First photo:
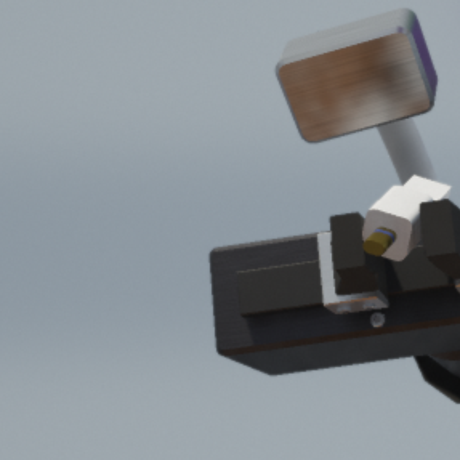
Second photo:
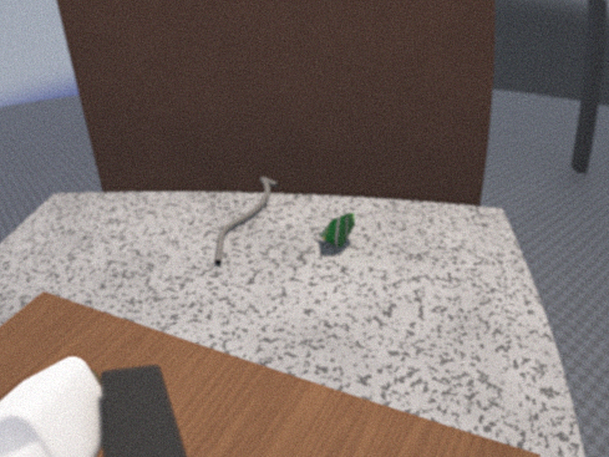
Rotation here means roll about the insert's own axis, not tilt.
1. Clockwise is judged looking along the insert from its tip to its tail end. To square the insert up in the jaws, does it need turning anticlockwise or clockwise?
Anticlockwise
